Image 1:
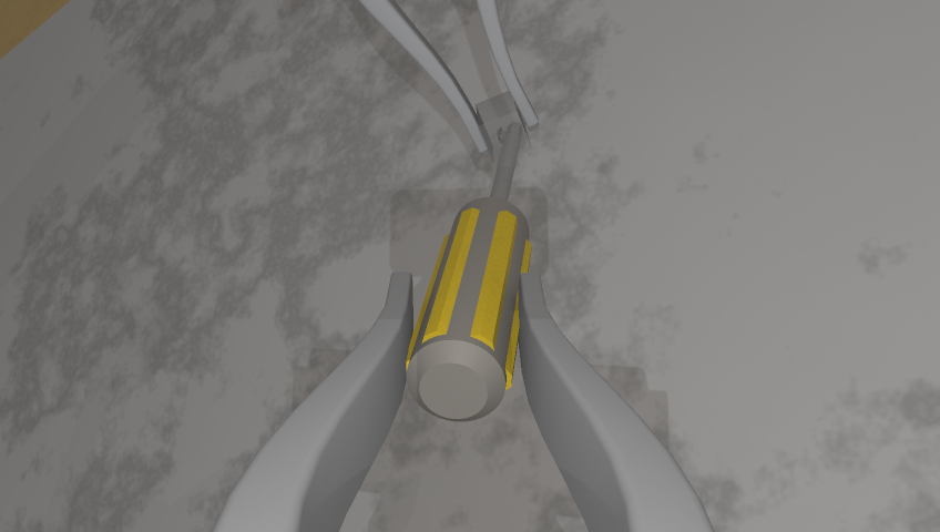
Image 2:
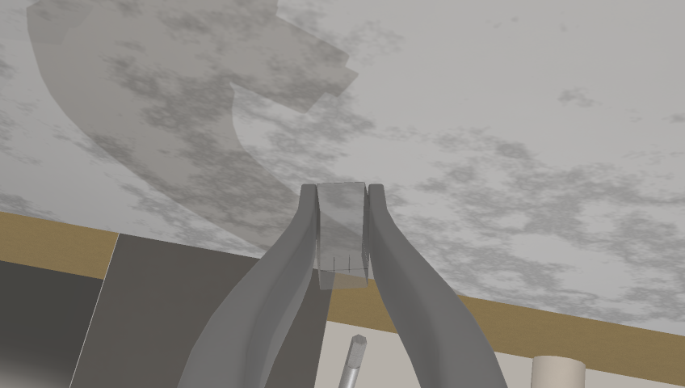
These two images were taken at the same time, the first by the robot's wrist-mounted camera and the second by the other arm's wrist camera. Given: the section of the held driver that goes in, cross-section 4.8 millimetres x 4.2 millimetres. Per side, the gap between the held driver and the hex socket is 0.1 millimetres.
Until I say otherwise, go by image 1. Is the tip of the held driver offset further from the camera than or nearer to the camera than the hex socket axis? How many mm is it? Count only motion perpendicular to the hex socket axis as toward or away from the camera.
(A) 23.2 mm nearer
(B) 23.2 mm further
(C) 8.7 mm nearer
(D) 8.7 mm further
C
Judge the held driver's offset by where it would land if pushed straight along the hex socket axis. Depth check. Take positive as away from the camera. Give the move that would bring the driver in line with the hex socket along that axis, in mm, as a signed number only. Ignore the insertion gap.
+8.7
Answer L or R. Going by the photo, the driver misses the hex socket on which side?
R
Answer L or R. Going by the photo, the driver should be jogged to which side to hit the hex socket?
L
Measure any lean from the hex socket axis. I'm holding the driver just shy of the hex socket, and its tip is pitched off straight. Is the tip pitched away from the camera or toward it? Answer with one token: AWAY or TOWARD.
TOWARD
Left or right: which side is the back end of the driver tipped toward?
Left
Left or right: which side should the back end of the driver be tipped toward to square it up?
Right
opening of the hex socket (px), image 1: (505,137)
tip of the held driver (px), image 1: (515,128)
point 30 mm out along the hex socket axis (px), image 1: (512,168)
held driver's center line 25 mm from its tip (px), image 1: (508,159)
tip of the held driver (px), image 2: (359,339)
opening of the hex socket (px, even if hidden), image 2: (341,272)
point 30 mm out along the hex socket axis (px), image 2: (339,345)
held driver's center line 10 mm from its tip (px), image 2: (353,362)
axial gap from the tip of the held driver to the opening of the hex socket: 19.5 mm
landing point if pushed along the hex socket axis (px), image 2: (362,289)
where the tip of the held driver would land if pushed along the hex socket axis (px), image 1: (510,110)
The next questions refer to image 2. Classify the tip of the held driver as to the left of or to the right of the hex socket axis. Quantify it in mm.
6.1 mm right
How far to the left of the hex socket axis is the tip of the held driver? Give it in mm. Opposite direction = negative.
-6.1
